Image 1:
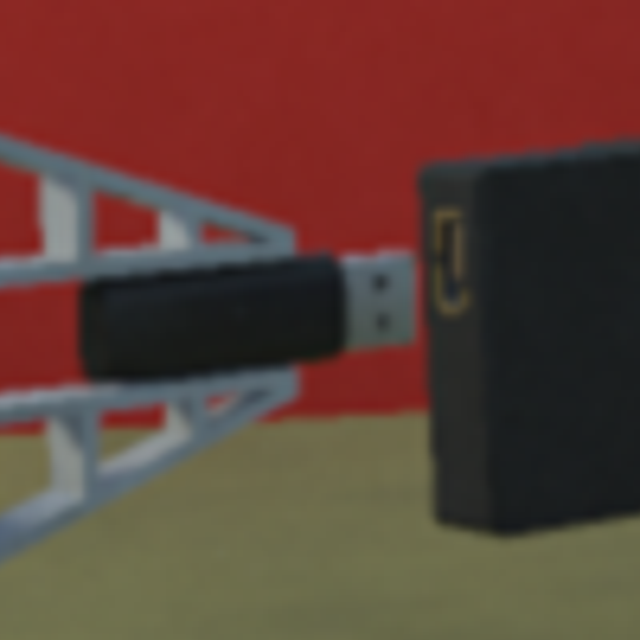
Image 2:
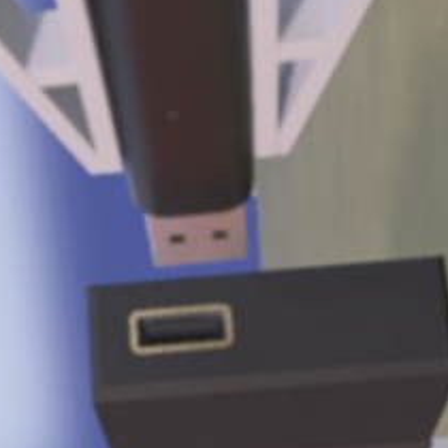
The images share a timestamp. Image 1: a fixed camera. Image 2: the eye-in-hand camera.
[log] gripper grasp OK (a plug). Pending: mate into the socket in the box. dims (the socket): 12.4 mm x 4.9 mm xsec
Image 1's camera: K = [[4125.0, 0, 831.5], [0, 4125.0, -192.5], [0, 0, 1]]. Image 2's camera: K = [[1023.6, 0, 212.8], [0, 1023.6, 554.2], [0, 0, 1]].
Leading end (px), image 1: (407,297)
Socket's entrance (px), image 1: (449,260)
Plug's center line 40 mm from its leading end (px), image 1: (147,325)
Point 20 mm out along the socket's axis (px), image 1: (322,275)
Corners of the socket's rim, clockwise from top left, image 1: (437,214), (456,216), (460,306), (442,304)
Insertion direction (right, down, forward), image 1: [0.80, -0.04, 0.60]
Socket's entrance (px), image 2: (181,328)
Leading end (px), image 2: (200,248)
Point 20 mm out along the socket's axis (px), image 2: (169,249)
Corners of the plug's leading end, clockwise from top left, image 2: (153,238), (245,229), (248,259), (155,268)
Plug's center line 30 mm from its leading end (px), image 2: (178,74)
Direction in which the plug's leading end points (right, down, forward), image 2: [0.06, 0.31, 0.95]
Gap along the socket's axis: 10 mm
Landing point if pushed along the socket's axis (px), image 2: (204,289)
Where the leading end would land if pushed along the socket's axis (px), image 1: (472,289)
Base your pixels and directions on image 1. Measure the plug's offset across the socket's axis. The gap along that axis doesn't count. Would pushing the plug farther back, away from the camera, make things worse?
No
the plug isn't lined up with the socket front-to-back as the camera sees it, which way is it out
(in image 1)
forward, toward the camera
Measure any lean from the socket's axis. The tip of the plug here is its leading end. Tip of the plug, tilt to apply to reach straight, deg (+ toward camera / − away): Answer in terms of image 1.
3°
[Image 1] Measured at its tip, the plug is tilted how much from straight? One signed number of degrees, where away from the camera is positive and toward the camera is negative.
+3°
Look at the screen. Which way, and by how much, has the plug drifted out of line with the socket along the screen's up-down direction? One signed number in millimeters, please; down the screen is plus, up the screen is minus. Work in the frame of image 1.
+4 mm
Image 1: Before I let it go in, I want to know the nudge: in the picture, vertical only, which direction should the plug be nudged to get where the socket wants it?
Up
